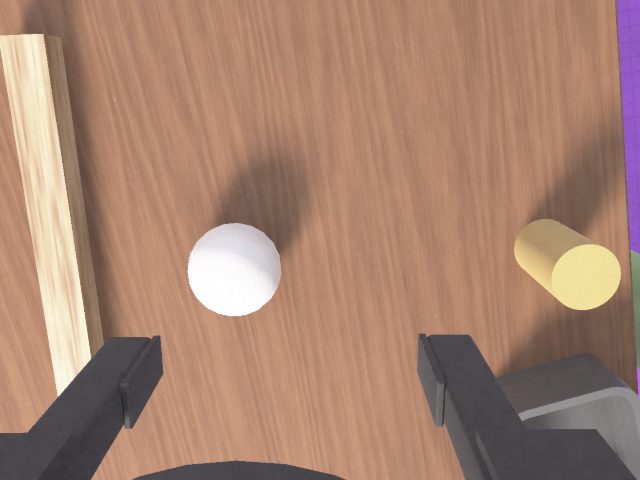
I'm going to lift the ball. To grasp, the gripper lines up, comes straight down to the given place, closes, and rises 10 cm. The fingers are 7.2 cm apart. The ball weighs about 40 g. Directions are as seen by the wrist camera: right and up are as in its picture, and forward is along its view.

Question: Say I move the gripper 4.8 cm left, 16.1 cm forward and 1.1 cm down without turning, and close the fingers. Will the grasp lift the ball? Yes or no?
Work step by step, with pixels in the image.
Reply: Open fingertips: (153, 317) and (282, 316)
Their height above the table: 2.6 cm
Way in: clear.
The fingers overlap it by 1.2 cm from their tips.
They only catch its edge, so the first finger pushes it aside.
Answer: No

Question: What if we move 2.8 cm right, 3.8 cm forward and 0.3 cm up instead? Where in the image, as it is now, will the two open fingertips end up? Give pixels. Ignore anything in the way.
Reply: (271, 323) and (479, 321)

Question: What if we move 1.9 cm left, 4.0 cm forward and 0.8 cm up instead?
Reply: (137, 308) and (343, 307)

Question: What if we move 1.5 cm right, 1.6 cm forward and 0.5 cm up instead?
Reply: (222, 328) and (456, 326)

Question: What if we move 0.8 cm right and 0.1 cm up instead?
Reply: (191, 351) and (446, 349)

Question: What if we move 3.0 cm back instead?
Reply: (128, 379) and (439, 377)
